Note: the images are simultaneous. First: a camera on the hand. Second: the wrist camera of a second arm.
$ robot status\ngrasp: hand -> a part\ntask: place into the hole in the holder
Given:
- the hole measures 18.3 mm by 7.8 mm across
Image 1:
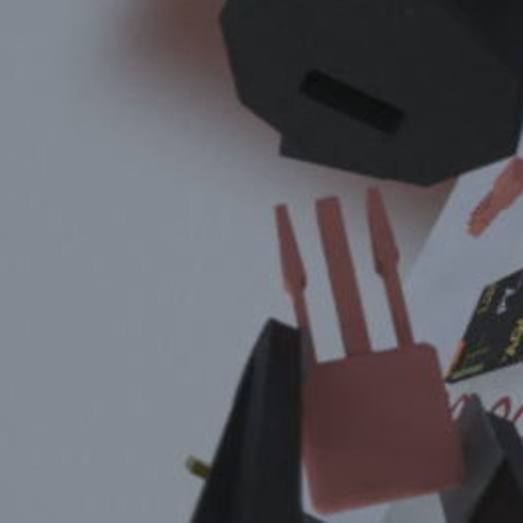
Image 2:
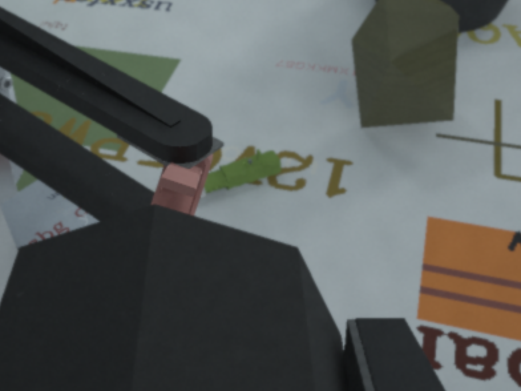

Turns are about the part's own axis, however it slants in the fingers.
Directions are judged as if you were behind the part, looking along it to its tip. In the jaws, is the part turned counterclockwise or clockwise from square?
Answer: counterclockwise

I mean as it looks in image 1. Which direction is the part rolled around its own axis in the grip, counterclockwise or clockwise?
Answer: counterclockwise

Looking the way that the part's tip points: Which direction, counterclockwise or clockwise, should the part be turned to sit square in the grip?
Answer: clockwise
